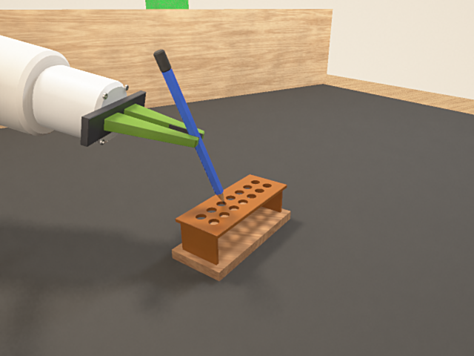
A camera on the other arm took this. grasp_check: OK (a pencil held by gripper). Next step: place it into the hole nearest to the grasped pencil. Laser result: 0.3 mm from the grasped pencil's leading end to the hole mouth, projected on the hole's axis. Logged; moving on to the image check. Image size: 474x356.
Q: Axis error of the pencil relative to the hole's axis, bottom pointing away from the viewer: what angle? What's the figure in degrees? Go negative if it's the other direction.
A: 9
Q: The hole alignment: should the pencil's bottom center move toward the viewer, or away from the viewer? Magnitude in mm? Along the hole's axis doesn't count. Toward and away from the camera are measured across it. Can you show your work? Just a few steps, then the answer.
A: Bottom at (224, 203), hole at (221, 203)
Gap along the axis ≈ 0.3 mm
Pushed straight in, it lands at (224, 203)
Its miss has a component of 0.3 px toward the viewer
Scale that way ≈ 0.53 px/mm
Offset = 0.3 / 0.53 = 0.6 mm
=> 0.6 mm away
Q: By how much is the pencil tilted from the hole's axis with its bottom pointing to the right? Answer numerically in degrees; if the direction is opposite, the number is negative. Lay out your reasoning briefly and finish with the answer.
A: Bottom at (224, 203)
50 mm back along its center line: (204, 158)
If it were straight, that would be at (223, 151)
The difference has a component of 18.3 px to the left
At about 1.2 px/mm, that's 18.3 / 1.2 = 15.3 mm
Its top leans asin(15.3 / 50) = 18° that way, so its bottom points to the right
=> 18
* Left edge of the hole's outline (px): (216, 203)
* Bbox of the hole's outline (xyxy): [216, 201, 226, 206]
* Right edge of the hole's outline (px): (226, 203)
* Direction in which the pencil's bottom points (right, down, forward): [0.30, 0.78, 0.54]
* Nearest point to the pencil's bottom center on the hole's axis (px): (221, 203)
